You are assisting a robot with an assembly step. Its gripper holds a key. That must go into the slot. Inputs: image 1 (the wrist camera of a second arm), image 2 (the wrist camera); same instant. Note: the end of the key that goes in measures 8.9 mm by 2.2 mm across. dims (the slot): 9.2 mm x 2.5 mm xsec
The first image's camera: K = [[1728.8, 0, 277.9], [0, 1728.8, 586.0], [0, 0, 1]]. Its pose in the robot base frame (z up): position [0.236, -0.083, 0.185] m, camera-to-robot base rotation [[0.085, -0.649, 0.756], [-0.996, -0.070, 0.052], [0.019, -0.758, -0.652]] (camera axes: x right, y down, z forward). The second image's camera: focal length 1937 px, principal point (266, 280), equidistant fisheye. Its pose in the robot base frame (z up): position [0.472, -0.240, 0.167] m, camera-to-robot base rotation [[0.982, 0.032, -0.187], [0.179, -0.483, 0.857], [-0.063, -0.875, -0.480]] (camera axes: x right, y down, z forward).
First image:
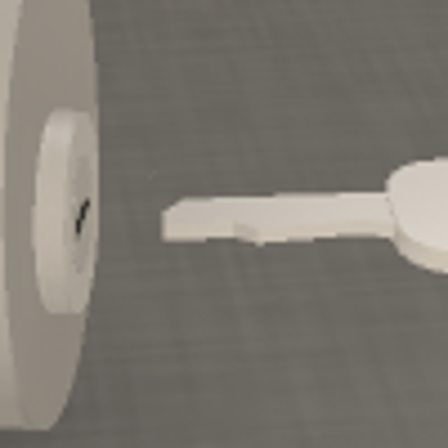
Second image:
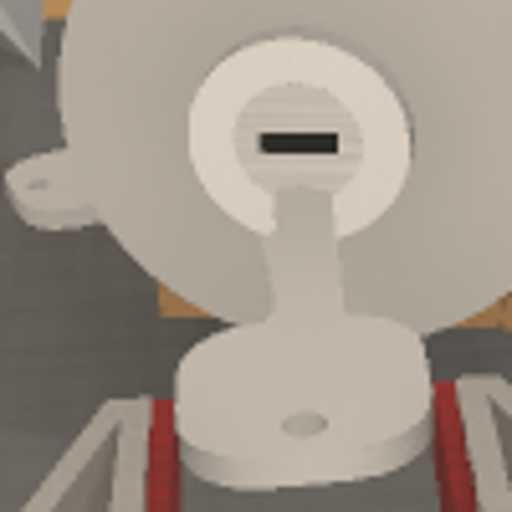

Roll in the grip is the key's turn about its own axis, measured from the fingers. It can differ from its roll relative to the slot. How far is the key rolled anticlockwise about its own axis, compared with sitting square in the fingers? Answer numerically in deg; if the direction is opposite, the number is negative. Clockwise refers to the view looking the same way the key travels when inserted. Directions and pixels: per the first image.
3

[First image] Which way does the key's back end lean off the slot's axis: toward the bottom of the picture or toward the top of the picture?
up

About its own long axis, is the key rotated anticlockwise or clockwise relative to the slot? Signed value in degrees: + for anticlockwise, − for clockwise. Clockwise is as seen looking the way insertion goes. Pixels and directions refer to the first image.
3

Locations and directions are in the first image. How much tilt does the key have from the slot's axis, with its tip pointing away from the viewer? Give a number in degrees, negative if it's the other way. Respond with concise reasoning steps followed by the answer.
If it were straight, the key would be seen about 83° from end-on
It's seen about 92° from end-on
Its back end leans 92 - 83 = 9° away from the viewer, so its tip points toward the viewer
Answer: -9

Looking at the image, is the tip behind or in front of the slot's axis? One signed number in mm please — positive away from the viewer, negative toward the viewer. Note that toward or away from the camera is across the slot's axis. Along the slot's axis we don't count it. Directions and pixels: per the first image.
1.4

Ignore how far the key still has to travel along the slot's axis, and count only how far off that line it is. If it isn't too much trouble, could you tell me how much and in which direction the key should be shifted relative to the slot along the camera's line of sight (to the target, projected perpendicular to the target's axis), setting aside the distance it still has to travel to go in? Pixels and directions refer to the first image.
1.4 mm toward the camera

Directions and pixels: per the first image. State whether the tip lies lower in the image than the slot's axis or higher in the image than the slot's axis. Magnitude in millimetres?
lower, 0.8 mm

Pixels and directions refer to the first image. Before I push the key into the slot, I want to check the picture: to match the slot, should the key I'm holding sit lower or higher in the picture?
higher
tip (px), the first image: (163, 225)
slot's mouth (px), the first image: (82, 214)
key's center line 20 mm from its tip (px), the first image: (316, 219)
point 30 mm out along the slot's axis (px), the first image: (314, 227)
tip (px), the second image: (290, 195)
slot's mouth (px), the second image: (298, 143)
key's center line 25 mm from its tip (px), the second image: (298, 308)
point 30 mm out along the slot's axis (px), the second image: (248, 269)
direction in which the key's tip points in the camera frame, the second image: [-0.02, -0.48, 0.88]
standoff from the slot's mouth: 10.3 mm
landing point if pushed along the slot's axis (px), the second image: (306, 154)
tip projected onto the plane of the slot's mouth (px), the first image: (84, 220)
